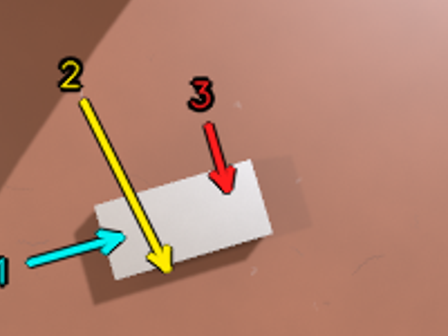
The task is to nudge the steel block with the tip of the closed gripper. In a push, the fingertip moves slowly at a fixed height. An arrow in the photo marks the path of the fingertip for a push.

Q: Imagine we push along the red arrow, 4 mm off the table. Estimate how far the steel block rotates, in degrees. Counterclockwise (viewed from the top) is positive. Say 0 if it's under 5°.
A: -25
